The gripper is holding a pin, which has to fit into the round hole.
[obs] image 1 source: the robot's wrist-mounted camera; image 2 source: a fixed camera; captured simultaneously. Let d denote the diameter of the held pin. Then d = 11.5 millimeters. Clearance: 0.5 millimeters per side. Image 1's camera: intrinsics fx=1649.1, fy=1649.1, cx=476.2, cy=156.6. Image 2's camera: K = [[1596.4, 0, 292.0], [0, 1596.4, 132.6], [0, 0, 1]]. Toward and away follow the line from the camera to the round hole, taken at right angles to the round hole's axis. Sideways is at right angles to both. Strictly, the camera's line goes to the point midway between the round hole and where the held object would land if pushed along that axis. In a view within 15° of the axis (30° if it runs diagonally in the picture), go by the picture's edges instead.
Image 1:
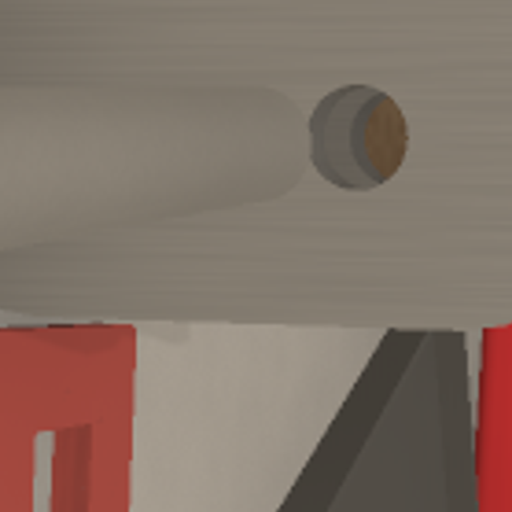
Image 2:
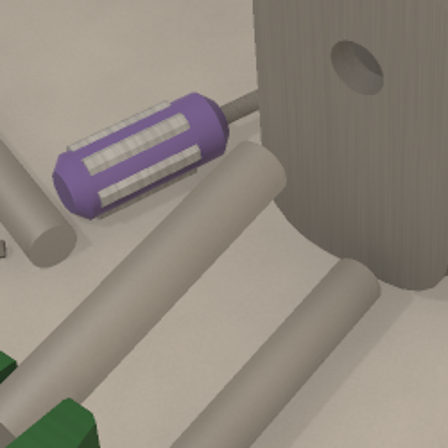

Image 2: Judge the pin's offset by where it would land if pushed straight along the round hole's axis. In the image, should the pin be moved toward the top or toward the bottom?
Top
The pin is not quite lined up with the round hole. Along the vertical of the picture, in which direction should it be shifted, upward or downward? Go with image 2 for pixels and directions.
Upward
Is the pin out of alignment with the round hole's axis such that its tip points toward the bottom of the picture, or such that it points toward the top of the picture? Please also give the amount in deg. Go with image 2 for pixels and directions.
Up, 3 deg
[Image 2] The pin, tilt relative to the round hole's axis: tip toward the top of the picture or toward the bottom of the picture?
Up
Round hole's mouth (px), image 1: (356, 137)
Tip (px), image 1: (256, 144)
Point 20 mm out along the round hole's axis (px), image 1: (302, 136)
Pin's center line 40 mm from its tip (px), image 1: (59, 162)
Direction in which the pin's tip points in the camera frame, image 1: [0.25, -0.04, 0.97]
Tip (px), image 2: (260, 166)
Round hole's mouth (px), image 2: (357, 68)
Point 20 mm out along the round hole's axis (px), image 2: (294, 126)
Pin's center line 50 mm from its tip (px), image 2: (81, 352)
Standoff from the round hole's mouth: 31.3 mm
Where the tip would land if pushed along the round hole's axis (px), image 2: (360, 73)
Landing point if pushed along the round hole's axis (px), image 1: (349, 144)
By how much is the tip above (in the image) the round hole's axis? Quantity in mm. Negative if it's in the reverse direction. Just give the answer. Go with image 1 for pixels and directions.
-0.8
